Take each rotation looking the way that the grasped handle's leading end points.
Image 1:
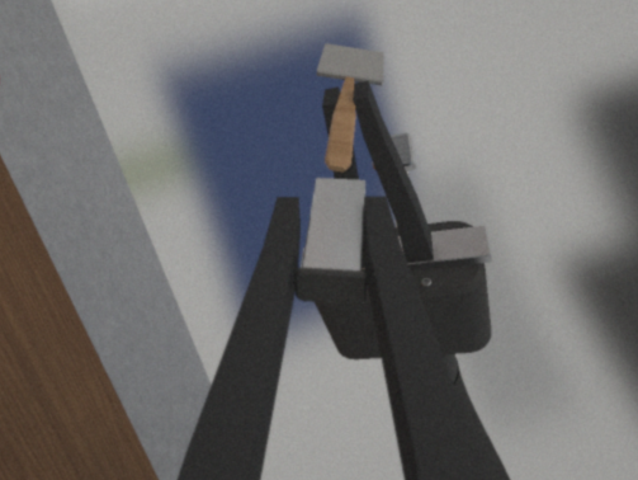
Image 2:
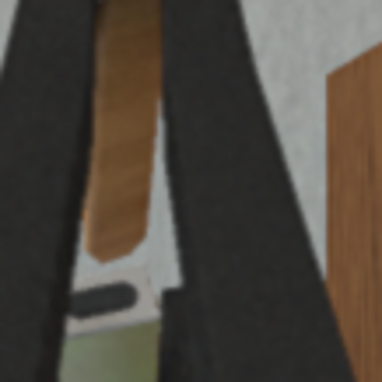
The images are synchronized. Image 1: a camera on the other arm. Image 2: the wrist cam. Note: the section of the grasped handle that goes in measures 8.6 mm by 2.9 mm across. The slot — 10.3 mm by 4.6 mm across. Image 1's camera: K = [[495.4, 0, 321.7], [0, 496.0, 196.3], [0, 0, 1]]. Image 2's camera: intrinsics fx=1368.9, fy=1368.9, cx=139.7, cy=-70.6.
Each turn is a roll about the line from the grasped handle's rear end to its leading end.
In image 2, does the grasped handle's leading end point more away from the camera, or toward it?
away
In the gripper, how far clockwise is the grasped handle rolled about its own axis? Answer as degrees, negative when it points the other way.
-22
